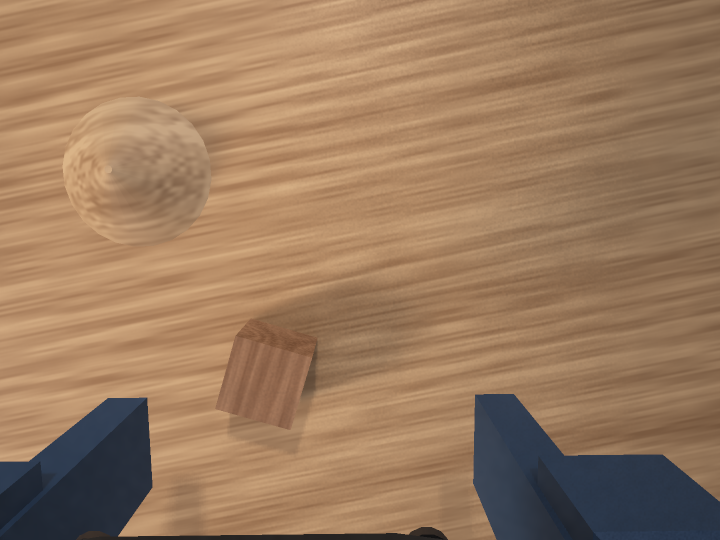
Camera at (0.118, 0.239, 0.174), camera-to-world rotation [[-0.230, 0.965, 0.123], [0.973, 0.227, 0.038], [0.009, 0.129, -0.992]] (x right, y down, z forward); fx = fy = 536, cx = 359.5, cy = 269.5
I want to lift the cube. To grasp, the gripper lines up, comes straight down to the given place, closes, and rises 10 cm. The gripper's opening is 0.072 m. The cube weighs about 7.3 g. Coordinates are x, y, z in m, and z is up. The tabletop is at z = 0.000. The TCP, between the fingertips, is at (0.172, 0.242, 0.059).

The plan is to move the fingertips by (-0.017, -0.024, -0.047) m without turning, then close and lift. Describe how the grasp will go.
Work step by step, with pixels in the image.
Open fingertips: (143, 304) and (378, 302)
Their height above the table: 0.012 m
Way in: clear.
The fingers overlap it by 0.011 m from their tips.
They meet a corner or a slope.
That's too steep for friction to hold.
Answer: It slips out as the fingers close.
